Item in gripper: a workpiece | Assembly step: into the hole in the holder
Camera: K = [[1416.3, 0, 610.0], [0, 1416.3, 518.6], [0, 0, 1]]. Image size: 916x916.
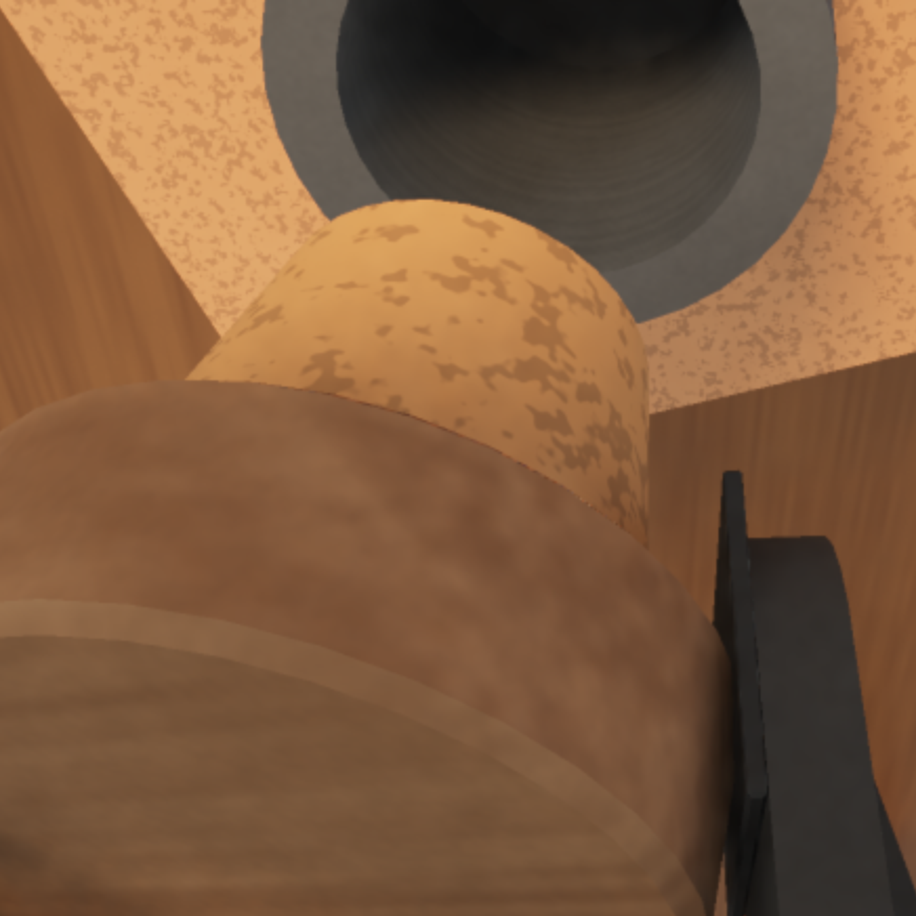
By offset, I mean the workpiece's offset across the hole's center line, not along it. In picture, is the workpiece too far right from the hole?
No
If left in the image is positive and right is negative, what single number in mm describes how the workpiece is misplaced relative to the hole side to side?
+1.7 mm
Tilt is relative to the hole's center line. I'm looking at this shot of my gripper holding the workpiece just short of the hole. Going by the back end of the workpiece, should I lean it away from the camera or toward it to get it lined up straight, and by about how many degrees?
Toward the camera, 7°
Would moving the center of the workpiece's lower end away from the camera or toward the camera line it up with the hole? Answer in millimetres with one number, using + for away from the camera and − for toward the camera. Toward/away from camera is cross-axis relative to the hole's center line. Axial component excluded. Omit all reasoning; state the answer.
-6.6
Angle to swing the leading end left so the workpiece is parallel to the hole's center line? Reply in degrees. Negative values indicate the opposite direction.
5
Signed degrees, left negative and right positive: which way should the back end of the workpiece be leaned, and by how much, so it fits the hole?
+5°
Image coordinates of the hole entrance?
(547, 98)
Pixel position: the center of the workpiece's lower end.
(463, 355)
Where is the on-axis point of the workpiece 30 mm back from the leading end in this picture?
(323, 733)
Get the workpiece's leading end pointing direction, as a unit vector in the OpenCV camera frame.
[0.19, -0.75, 0.63]
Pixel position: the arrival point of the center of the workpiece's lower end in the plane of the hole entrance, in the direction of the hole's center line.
(509, 166)
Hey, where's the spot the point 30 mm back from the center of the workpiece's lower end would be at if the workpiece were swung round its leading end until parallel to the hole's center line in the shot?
(376, 707)
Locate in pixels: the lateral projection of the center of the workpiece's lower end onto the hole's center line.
(506, 283)
